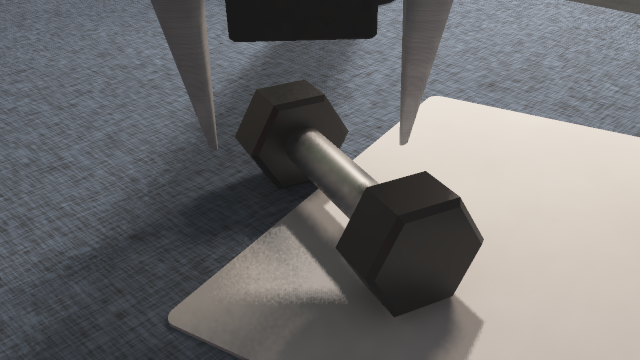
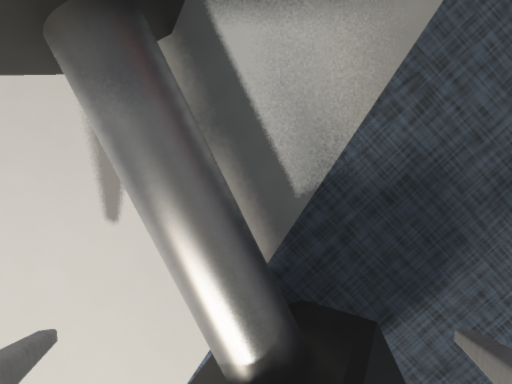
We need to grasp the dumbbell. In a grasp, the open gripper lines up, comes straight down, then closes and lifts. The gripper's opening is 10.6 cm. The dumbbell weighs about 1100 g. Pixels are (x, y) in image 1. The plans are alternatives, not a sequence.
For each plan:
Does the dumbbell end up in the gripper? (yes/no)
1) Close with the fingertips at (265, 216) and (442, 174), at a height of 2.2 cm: yes
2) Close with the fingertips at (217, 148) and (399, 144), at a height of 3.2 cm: no
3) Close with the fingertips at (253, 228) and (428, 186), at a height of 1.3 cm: yes
